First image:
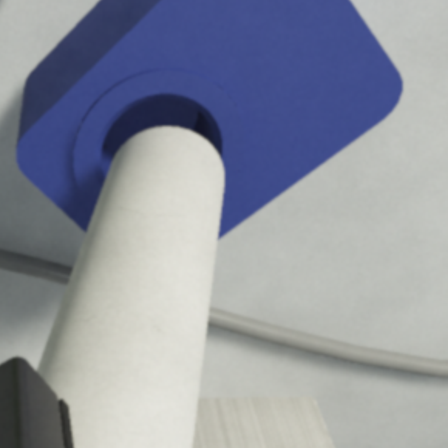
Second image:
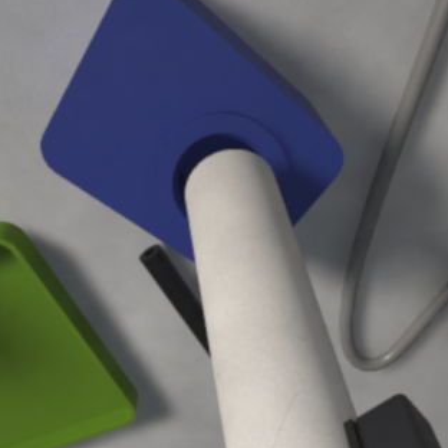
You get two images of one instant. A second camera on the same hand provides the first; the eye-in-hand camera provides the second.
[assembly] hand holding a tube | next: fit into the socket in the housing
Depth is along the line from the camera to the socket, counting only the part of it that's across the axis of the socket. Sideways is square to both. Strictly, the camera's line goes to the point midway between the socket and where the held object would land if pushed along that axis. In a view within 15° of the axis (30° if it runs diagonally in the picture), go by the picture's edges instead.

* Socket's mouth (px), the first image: (157, 157)
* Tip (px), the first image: (165, 180)
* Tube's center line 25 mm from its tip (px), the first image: (151, 237)
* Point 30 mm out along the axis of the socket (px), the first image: (172, 216)
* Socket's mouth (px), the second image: (222, 186)
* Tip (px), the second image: (230, 193)
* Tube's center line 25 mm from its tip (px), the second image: (244, 248)
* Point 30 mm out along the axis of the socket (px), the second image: (229, 229)
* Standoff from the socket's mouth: 8.7 mm
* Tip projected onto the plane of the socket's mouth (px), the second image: (228, 181)
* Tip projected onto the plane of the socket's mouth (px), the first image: (161, 165)
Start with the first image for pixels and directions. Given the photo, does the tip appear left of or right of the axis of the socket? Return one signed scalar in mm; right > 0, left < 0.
0.4
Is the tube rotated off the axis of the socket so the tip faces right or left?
Right
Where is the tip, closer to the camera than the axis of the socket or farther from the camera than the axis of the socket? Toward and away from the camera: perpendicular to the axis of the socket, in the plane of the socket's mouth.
Farther
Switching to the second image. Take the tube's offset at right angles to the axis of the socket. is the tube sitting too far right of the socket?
yes
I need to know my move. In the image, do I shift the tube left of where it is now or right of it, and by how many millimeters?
Left of it, 2.1 mm
